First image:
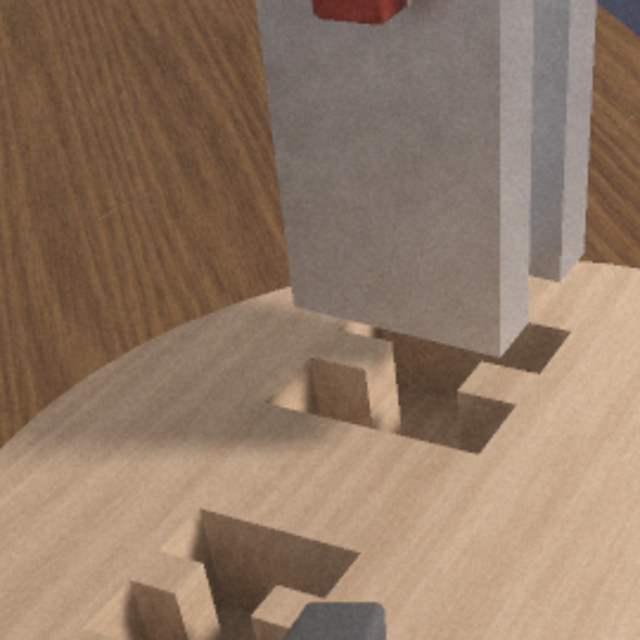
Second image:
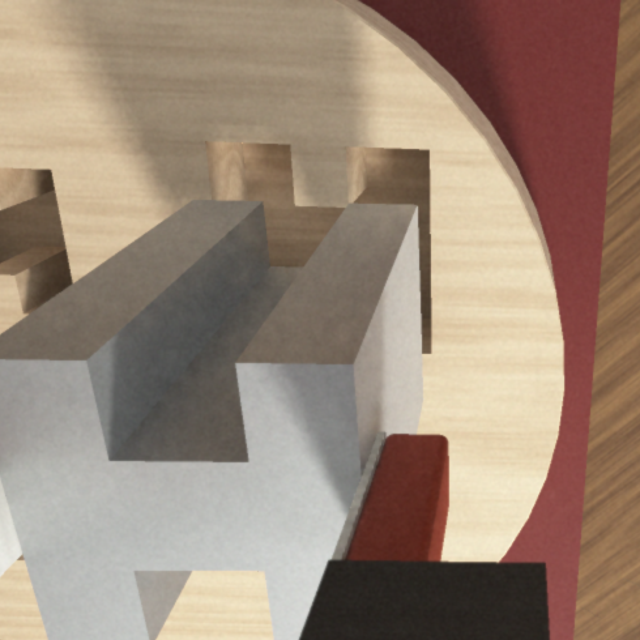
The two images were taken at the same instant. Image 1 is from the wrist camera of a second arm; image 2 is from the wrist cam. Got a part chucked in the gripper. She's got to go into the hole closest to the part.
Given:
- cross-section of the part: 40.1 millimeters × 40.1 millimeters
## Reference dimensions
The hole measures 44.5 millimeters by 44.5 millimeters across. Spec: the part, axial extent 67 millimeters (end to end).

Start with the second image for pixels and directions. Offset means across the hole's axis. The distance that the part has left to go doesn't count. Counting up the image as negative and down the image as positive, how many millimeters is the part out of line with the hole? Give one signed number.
+5 mm
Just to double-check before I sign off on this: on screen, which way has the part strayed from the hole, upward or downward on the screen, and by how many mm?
Downward, 5 mm
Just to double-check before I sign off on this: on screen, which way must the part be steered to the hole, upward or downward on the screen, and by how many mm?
Upward, 5 mm
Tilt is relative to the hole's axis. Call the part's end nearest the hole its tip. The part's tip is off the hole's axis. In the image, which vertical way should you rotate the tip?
Down
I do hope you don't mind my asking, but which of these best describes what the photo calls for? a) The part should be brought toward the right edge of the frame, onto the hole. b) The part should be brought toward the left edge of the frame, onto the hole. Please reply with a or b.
b
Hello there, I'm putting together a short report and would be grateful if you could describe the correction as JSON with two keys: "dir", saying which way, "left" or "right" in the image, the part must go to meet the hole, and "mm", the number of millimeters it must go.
{"dir": "left", "mm": 2}
